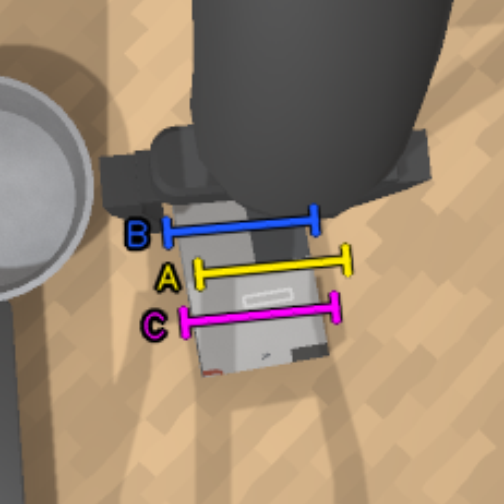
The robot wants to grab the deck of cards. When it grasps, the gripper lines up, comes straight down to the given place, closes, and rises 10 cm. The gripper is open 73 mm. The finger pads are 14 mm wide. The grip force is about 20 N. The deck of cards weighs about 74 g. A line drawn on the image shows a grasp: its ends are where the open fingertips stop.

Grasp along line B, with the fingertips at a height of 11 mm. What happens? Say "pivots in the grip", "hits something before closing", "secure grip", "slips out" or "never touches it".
secure grip
